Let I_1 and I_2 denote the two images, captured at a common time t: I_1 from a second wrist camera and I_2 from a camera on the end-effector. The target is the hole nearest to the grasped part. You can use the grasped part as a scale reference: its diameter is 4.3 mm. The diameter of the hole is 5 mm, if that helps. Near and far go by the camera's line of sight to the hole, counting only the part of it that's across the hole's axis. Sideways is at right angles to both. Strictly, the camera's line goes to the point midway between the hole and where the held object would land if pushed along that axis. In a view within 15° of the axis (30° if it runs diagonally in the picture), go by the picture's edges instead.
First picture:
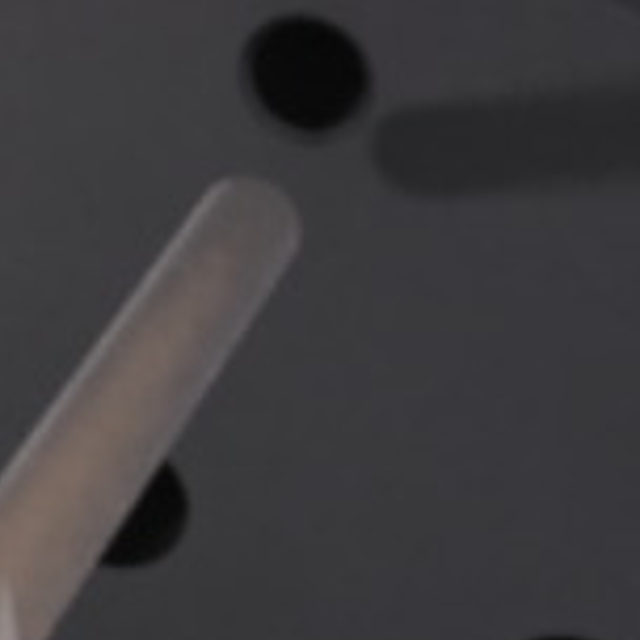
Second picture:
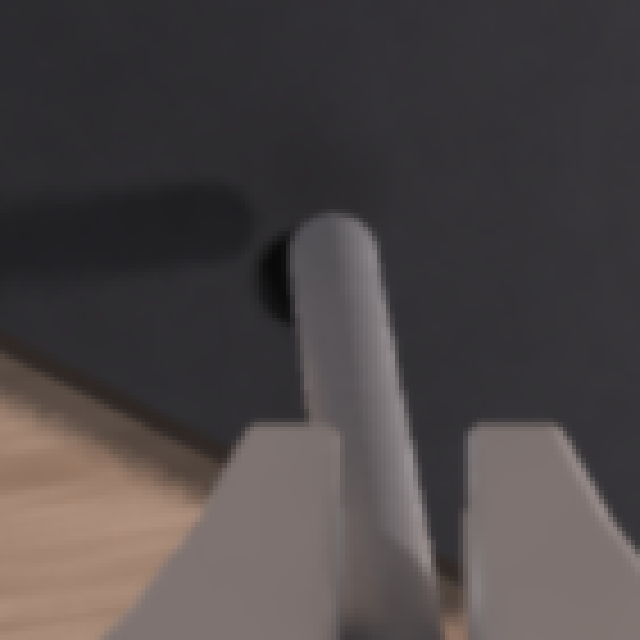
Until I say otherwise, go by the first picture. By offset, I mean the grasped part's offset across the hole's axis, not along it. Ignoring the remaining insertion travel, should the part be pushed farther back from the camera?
No.
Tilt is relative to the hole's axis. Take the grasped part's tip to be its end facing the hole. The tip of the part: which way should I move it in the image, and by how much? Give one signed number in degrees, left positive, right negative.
4°
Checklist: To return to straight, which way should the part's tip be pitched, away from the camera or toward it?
The tip should be pitched 2° toward the camera.
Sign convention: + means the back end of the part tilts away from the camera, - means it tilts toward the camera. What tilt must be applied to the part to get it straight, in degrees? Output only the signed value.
+2
